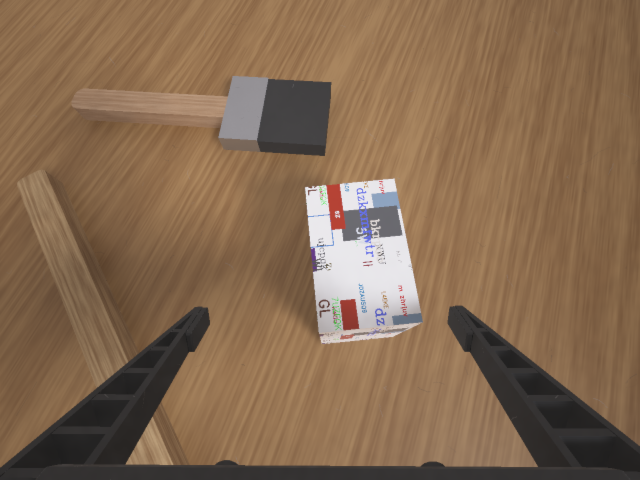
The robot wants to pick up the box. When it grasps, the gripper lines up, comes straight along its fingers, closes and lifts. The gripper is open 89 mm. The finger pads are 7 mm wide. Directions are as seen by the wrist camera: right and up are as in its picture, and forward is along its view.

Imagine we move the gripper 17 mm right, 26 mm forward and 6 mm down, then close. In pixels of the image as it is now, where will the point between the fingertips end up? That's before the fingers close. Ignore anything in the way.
[363, 316]

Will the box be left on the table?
No

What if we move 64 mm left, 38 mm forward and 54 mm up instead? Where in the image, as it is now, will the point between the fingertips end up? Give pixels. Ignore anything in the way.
[194, 185]

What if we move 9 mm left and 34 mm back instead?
[296, 342]

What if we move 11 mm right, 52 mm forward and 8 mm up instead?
[346, 277]

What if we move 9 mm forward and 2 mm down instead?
[327, 315]
